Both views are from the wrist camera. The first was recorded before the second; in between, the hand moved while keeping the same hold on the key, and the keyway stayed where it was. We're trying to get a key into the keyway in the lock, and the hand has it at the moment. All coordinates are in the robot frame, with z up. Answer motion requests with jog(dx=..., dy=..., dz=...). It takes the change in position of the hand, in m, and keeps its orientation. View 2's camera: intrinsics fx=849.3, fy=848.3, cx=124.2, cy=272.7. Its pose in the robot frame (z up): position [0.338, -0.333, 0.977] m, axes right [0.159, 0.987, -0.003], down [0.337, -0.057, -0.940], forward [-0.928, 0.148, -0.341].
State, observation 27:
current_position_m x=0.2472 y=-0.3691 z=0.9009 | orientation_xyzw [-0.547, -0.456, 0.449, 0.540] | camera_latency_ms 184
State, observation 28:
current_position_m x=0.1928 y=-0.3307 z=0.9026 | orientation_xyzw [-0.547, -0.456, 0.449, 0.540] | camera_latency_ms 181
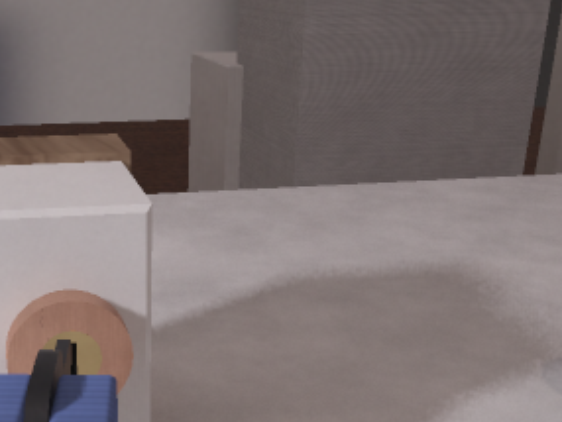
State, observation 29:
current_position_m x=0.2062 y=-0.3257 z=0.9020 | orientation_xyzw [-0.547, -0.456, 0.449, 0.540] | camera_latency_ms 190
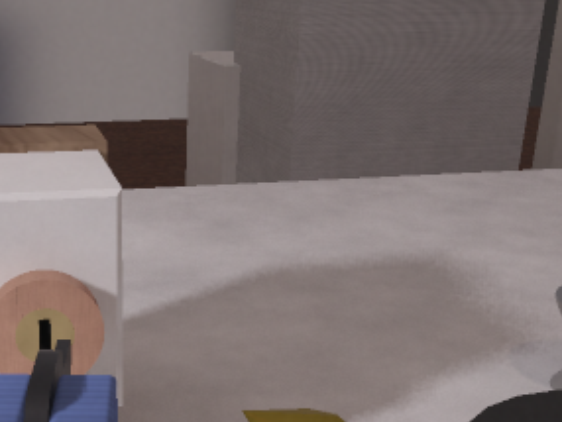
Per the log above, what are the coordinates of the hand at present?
x=0.2062 y=-0.3257 z=0.9020
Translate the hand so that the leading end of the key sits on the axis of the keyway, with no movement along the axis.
jog(dx=0.0000, dy=-0.0024, dz=-0.0099)
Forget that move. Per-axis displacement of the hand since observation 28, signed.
x=0.0134 y=0.0050 z=-0.0006
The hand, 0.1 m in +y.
jog(dx=0.0000, dy=0.1000, dz=0.0000)
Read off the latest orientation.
[-0.547, -0.456, 0.449, 0.540]
